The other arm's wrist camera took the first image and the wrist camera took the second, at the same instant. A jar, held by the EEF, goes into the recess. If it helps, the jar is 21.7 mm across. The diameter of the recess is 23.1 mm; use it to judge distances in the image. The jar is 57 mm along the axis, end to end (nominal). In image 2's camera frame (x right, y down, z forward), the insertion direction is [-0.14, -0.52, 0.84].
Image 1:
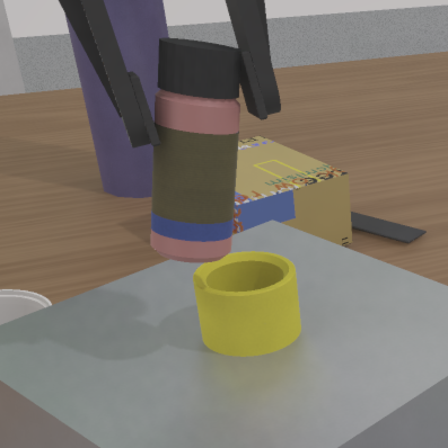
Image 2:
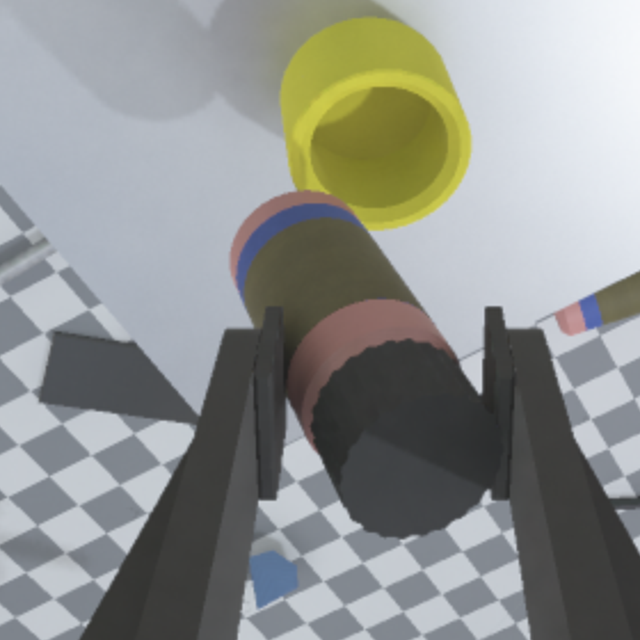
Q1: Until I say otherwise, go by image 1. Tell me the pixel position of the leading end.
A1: (191, 253)
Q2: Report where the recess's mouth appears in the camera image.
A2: (244, 271)
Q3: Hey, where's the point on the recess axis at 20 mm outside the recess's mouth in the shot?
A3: (236, 210)
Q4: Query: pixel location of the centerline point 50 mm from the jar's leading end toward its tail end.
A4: (199, 71)
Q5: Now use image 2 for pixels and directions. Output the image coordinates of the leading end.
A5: (294, 247)
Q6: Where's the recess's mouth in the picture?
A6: (381, 154)
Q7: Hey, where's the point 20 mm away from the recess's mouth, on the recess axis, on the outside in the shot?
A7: (398, 220)
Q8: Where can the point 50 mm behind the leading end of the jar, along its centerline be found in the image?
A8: (404, 434)
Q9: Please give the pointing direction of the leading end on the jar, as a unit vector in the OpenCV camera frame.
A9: [-0.33, -0.41, 0.85]
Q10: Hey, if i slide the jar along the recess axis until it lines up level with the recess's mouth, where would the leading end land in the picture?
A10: (289, 205)
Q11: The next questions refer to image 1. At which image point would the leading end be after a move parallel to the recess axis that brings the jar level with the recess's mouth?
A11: (197, 292)
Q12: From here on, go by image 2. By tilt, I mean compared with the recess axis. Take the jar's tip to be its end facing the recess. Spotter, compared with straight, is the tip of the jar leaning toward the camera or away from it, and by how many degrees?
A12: Away from the camera, 4°
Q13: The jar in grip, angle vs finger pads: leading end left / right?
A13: Left
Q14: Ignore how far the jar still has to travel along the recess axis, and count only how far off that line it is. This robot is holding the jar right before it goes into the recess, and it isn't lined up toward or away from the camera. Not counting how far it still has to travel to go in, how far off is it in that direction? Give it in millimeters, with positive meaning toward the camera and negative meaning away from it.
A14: -6.2 mm
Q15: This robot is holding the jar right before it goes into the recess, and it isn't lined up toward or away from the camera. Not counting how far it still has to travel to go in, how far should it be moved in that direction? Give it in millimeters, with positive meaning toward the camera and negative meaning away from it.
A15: +6.2 mm
